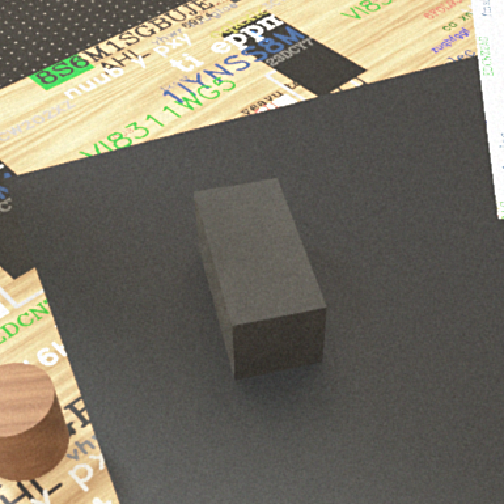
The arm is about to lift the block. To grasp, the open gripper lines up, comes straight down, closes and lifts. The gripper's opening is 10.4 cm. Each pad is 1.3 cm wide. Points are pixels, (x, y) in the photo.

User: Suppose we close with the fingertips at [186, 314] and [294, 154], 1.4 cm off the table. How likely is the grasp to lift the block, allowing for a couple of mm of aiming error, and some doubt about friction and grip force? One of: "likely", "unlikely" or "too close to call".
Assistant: too close to call
